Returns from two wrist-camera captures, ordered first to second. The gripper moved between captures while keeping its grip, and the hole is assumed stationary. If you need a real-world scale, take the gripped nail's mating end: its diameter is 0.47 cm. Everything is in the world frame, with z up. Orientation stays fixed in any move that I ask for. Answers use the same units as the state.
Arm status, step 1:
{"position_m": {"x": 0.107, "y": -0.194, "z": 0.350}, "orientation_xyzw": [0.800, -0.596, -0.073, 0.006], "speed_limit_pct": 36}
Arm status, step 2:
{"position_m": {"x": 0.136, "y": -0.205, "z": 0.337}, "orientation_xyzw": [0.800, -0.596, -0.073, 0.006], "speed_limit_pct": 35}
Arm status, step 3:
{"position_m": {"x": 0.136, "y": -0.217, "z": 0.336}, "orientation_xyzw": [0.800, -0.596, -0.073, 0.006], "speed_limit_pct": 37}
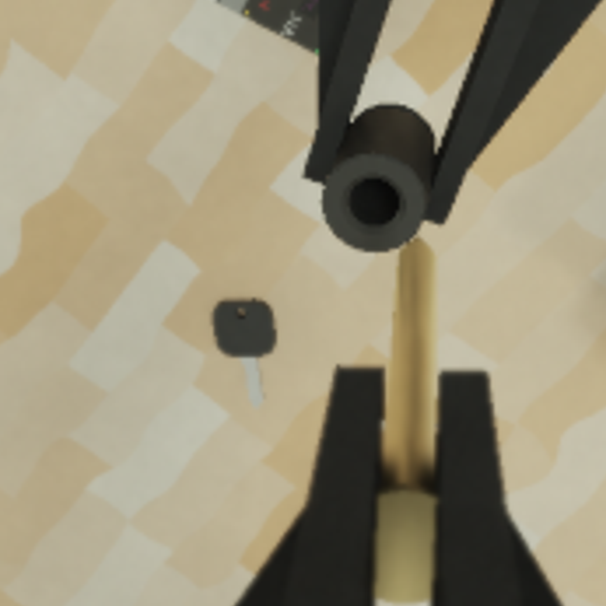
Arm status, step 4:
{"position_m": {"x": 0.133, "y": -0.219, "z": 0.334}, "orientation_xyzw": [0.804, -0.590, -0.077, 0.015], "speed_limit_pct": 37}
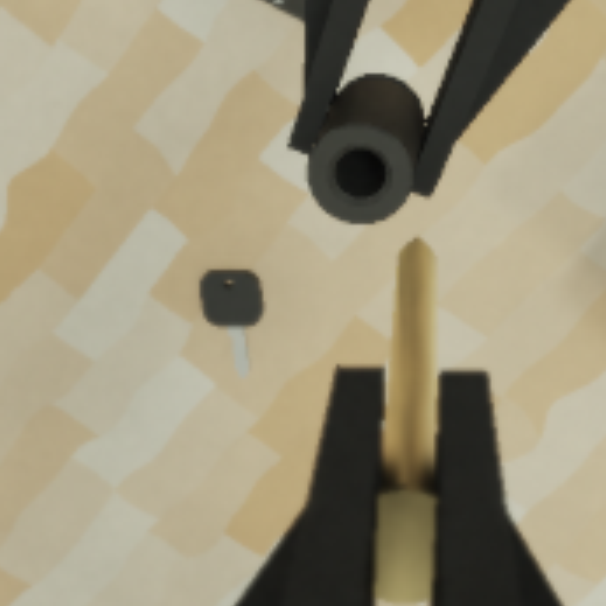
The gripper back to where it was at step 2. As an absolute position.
{"x": 0.136, "y": -0.205, "z": 0.337}
